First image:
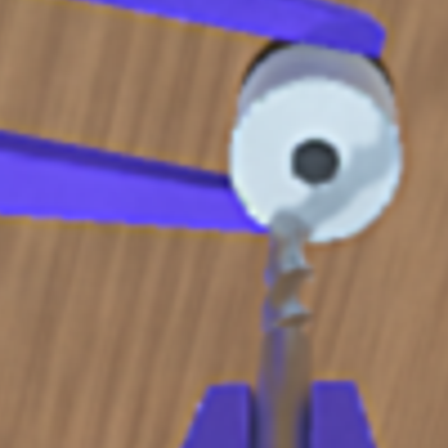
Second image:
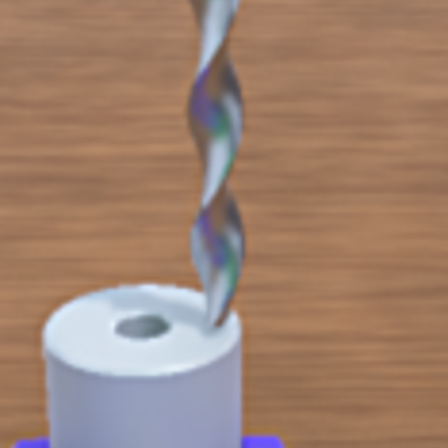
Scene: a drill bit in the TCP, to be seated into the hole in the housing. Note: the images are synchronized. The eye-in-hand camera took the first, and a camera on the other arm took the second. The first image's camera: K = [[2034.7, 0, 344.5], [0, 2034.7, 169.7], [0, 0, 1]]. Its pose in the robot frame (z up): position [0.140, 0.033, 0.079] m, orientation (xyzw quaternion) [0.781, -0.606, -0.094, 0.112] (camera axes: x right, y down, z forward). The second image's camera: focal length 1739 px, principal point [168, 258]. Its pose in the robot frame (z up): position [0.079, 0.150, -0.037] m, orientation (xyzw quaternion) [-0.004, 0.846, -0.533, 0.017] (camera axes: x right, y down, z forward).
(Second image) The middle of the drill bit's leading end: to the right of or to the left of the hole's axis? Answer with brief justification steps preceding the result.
Leading end at [218, 316], hole at [141, 325]
Gap along the axis ≈ 1.1 mm
Pushed straight in, it lands at [218, 327]
Its miss has a component of 76.4 px right
Scale that way ≈ 12.3 px/mm
Offset = 76.4 / 12.3 = 6.2 mm
Answer: right

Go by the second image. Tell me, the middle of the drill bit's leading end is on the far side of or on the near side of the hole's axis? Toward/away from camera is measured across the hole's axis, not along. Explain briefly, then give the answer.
The second image: leading end at [218, 316], hole at [141, 325]
The first image: leading end at [292, 225], hole at [315, 162]
Let g be the gap along the axis, d the offset away from the second image's camera, and s the offset to the right in the second image
s ≈ 6.2 mm
In the second image it looks 0.5 mm out along the axis: 0.89 g + 0.45 d - 0.01 s = 0.5
In the first image it looks -2.0 mm across the axis (right is positive): 0.98 d - 0.19 s = -2.0
Solving: g = 1.1 mm, d = -0.8 mm
Answer: near side

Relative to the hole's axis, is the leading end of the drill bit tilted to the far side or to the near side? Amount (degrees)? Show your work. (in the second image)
If it were straight, the drill bit would be seen about 64° from end-on
It's seen about 64° from end-on
Its tail end leans 64 - 64 = 0°
Answer: 0°
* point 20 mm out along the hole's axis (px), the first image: [313, 231]
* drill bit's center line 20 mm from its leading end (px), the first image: [288, 301]
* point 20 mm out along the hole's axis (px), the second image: [133, 94]
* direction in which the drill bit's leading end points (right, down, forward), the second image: [0.03, 0.91, 0.41]
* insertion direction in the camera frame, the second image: [0.03, 0.91, 0.41]
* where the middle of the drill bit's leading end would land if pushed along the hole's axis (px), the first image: [292, 222]

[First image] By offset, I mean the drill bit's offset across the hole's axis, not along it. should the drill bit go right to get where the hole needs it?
yes
